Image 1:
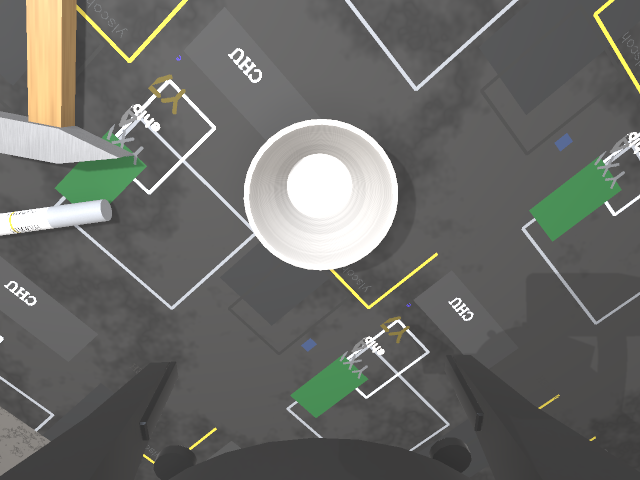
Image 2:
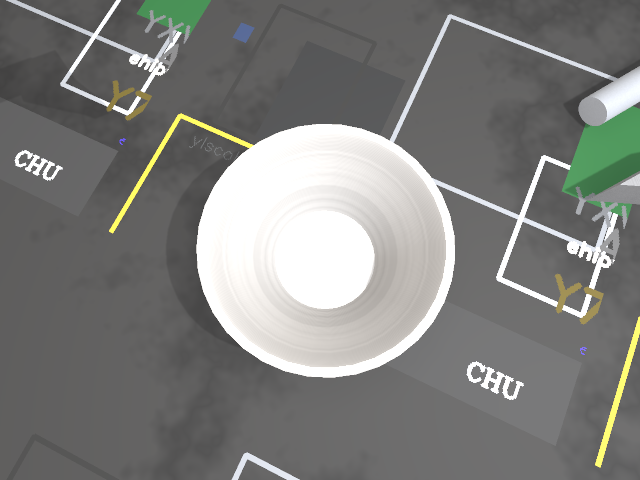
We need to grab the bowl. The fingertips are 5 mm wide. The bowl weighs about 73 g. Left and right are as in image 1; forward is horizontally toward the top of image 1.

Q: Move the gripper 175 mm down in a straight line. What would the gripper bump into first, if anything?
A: Nothing
